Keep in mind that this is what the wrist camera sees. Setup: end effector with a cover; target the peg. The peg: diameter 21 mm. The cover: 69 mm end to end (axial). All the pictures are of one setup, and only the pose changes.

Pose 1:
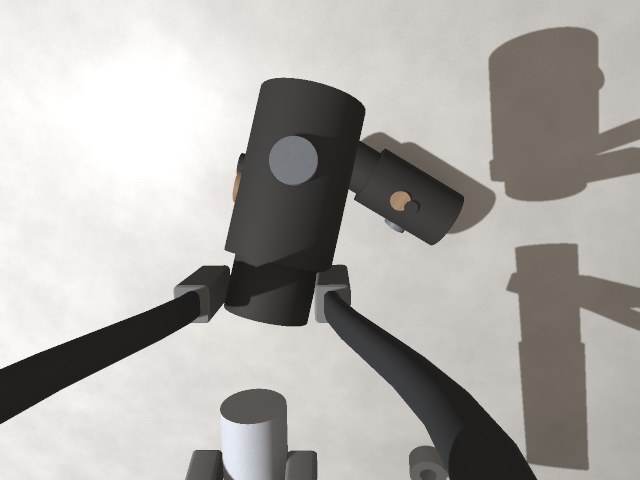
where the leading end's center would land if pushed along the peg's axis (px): (268, 400)
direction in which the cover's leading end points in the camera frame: [-0.22, 0.98, -0.01]

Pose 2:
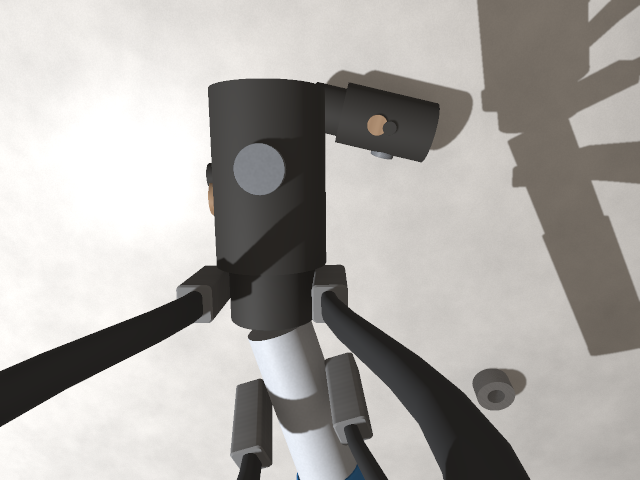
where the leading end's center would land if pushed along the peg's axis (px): (277, 327)
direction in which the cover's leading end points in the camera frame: [0.01, 0.99, 0.16]

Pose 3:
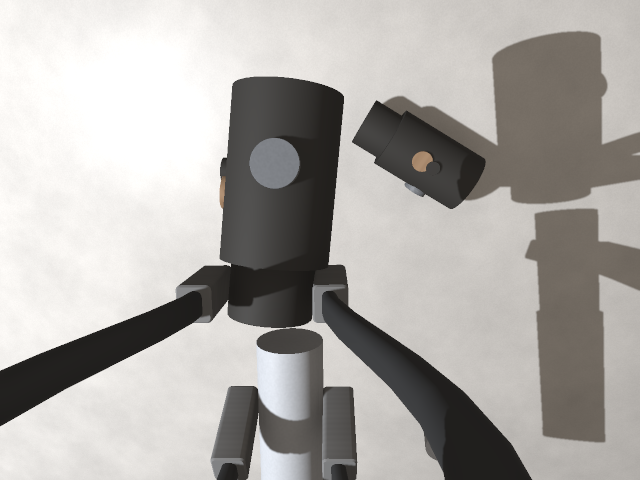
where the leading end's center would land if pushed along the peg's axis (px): (270, 338)
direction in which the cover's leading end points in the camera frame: [-0.09, 0.99, 0.08]

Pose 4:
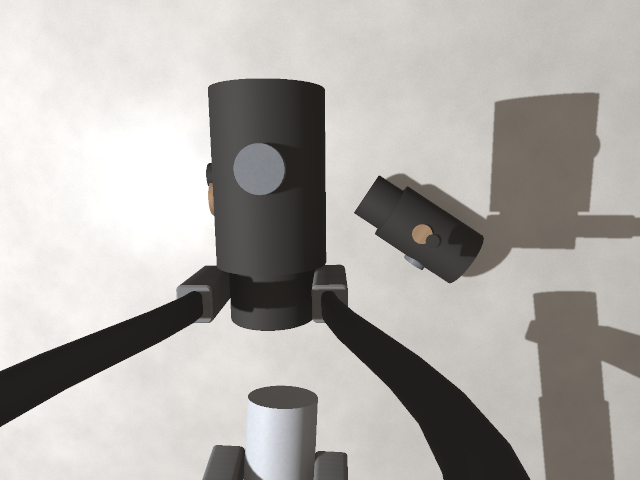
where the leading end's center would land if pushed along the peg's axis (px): (270, 388)
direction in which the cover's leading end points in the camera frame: [0.01, 0.99, 0.16]

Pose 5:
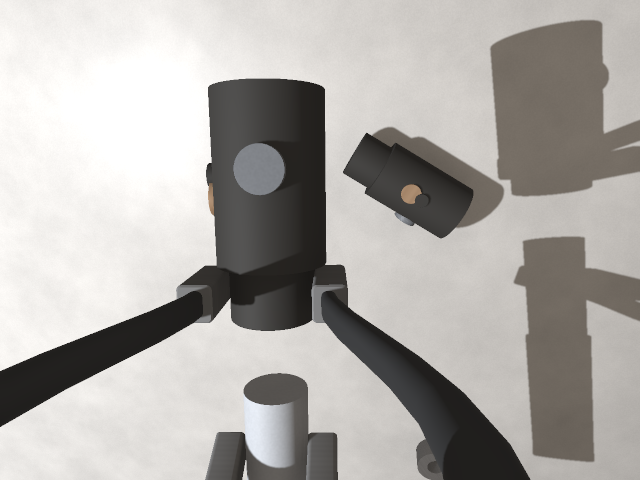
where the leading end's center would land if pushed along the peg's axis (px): (275, 388)
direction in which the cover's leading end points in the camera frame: [0.01, 0.99, 0.16]

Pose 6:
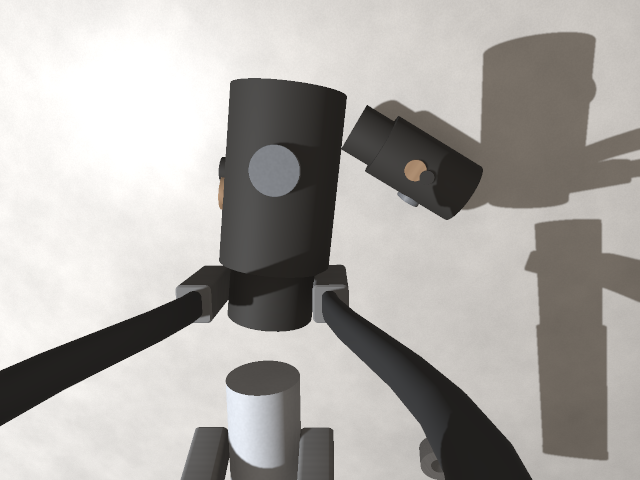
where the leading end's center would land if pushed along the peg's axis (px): (271, 352)
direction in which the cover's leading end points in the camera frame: [-0.10, 0.98, 0.17]

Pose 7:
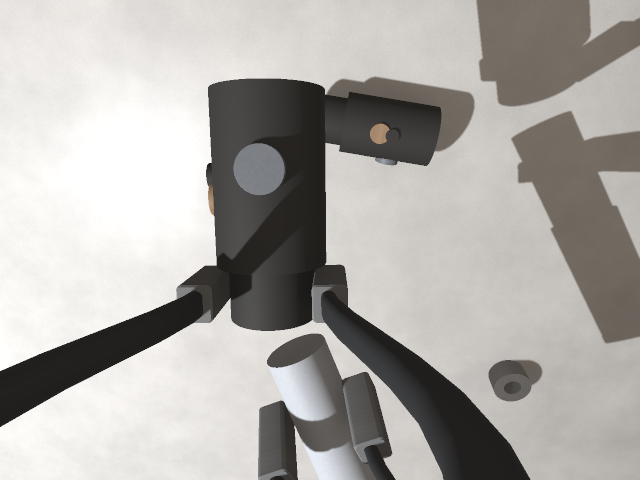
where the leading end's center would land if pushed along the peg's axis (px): (292, 358)
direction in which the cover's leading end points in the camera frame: [0.01, 0.99, 0.16]

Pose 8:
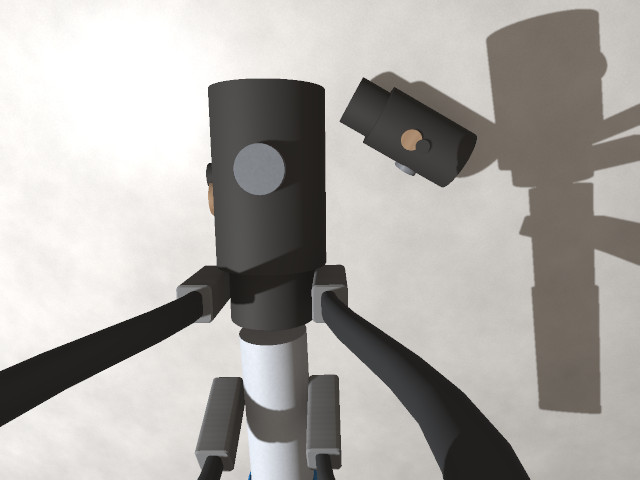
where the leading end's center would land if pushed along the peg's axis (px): (274, 326)
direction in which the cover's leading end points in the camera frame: [0.01, 0.99, 0.16]
